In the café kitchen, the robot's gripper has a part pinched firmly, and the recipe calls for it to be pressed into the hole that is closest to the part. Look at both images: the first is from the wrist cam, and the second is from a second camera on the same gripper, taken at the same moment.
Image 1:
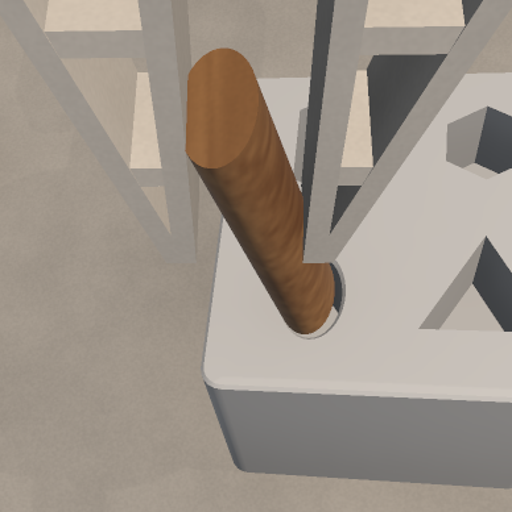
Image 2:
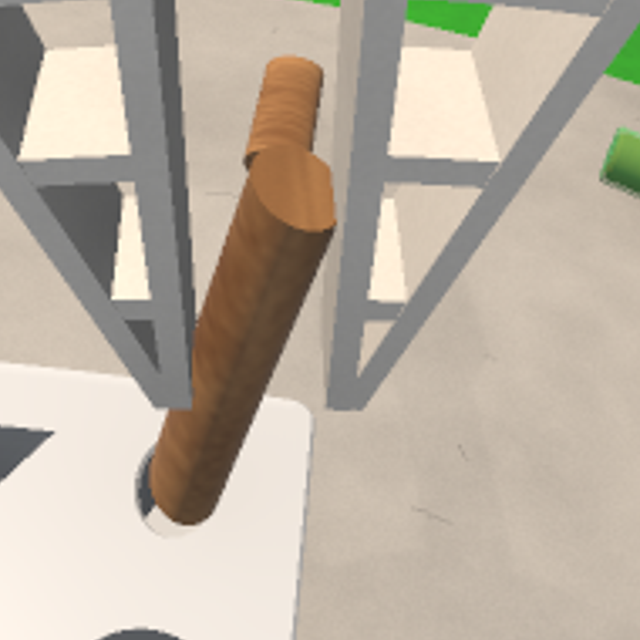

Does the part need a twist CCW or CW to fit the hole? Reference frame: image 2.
It needs a 6° twist CW.

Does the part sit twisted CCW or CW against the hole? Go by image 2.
It sits twisted 6° CCW.

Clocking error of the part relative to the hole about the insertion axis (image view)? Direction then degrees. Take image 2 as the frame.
CCW 6 deg

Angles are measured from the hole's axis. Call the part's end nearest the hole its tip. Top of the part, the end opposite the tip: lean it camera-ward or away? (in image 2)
Camera-ward

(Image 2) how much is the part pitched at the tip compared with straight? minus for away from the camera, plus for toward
+5°

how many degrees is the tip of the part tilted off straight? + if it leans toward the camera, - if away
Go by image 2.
+5°

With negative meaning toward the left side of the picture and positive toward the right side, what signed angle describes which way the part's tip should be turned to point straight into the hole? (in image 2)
+10°

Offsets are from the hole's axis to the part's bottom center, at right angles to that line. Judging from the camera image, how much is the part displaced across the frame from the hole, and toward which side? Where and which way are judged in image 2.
1.1 mm toward the right

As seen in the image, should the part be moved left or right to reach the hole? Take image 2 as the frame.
Left
